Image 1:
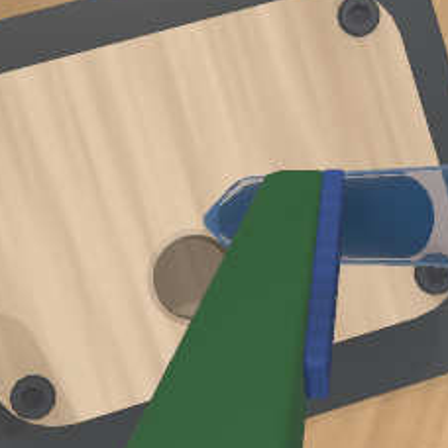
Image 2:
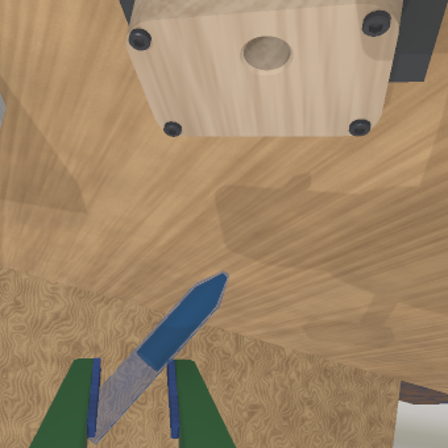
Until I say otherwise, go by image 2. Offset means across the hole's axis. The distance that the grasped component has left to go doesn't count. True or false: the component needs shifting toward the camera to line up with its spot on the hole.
True
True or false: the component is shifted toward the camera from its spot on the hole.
False
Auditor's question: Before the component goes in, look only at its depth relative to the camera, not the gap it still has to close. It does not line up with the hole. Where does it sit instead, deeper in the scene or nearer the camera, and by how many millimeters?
Deeper in the scene, 6.3 mm
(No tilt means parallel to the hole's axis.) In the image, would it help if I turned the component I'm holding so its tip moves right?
No
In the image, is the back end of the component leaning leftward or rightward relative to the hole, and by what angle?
Leftward, 30°
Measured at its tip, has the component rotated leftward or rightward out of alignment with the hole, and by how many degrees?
Rightward, 30°
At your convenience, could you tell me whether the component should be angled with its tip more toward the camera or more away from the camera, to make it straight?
Toward
